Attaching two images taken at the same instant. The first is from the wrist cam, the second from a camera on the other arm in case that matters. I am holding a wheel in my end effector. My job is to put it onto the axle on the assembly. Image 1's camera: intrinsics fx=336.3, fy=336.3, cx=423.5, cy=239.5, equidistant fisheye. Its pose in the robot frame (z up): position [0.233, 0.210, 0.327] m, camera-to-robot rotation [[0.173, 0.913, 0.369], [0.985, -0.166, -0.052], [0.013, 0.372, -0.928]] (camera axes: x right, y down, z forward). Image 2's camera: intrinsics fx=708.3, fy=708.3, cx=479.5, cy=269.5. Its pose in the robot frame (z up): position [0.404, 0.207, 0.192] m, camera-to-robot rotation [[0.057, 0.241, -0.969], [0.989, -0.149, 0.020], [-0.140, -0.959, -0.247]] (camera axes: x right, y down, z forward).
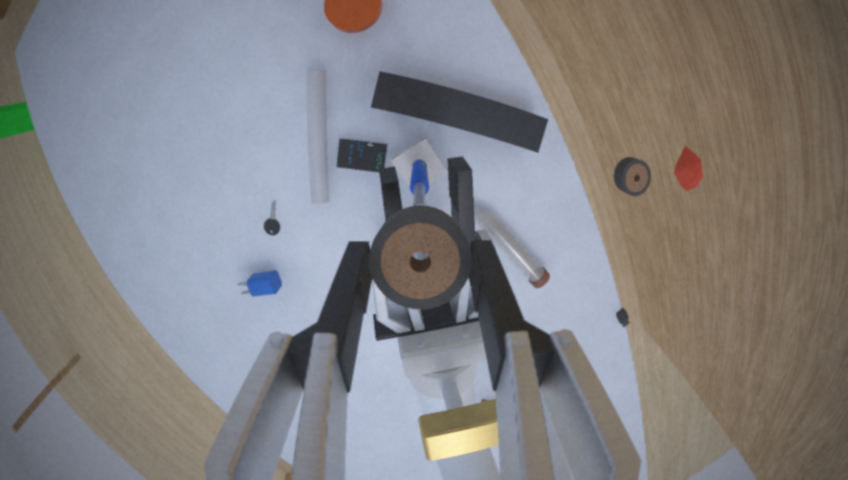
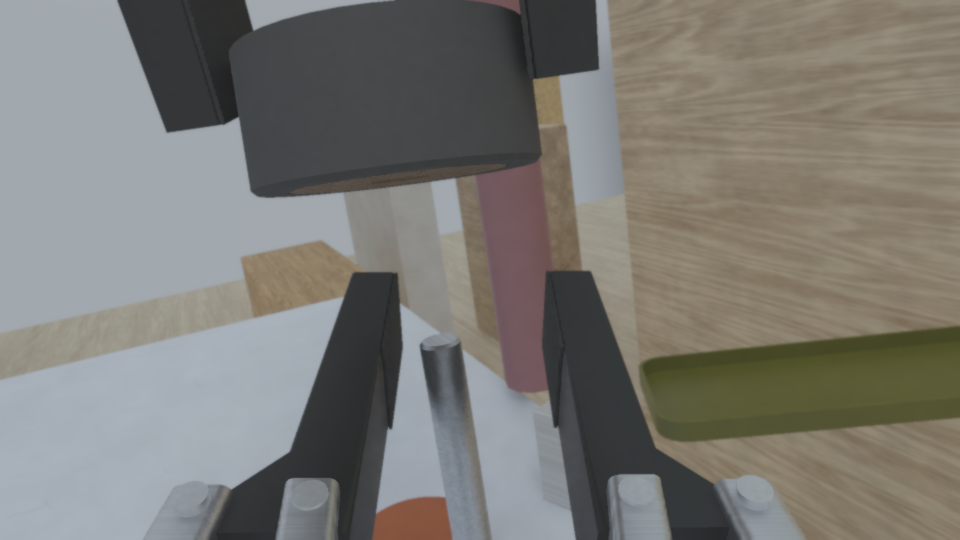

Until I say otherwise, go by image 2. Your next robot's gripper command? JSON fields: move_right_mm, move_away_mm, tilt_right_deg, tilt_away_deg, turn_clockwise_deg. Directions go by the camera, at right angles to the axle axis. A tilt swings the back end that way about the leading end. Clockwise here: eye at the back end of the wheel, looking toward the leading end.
{"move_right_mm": 2.1, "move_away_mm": 10.5, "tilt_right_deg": -2, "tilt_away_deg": -9, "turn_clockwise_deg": 0}
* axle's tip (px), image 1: [419, 210]
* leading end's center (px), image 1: [420, 250]
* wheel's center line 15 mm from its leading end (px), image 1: [420, 258]
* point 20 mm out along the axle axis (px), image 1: [419, 222]
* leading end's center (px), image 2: [400, 179]
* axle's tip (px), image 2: [439, 339]
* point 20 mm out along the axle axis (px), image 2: [421, 229]
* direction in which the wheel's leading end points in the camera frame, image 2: [0.13, 0.99, 0.09]
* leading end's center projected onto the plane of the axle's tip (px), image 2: [431, 362]
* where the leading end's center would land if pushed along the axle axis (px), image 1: [420, 228]
